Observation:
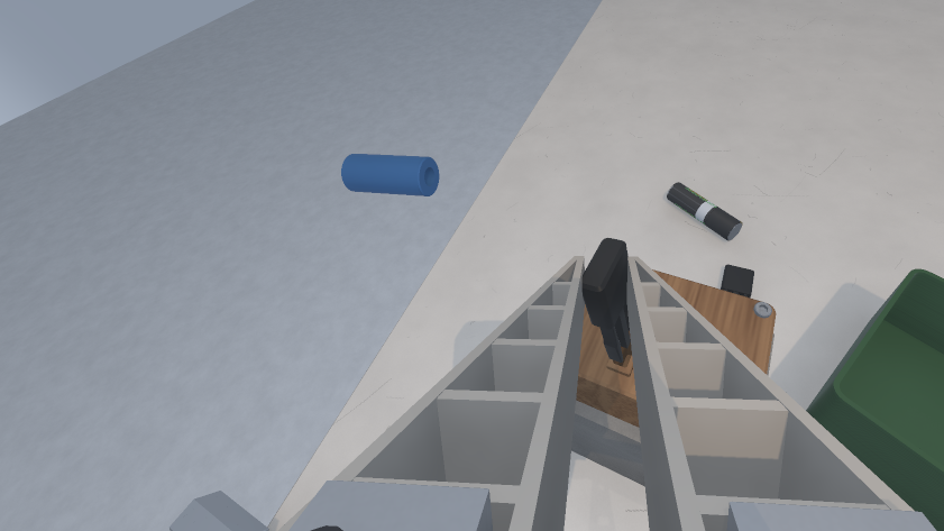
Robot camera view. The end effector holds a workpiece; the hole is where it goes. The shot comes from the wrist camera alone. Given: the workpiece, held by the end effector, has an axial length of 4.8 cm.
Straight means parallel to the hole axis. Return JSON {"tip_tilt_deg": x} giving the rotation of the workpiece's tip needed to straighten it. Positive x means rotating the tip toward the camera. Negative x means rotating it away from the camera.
{"tip_tilt_deg": -2.6}
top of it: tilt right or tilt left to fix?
right
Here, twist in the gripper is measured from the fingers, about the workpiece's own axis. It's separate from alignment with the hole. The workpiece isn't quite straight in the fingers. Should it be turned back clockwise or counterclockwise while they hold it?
It should be turned back counterclockwise, 23.6 degrees.
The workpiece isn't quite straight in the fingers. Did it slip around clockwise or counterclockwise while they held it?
It slipped around clockwise, 23.6 degrees.
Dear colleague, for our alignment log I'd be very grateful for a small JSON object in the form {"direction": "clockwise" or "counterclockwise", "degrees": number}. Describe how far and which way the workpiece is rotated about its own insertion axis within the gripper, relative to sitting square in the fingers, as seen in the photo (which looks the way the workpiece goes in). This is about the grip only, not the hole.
{"direction": "clockwise", "degrees": 23.6}
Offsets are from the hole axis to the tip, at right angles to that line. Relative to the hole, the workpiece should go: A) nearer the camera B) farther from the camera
B
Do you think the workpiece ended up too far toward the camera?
Yes
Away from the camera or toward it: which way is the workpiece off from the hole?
toward
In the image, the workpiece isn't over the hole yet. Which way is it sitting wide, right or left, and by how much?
Left, 2 mm
